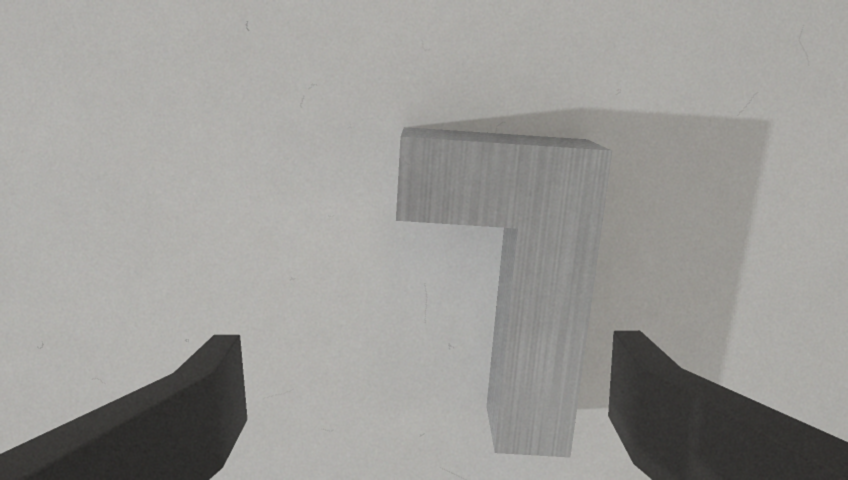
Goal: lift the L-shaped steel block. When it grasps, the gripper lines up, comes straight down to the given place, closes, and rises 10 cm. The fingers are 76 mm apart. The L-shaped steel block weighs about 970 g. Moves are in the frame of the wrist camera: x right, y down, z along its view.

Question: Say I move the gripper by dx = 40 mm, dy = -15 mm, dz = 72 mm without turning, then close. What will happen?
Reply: The fingers miss it, and close on air.
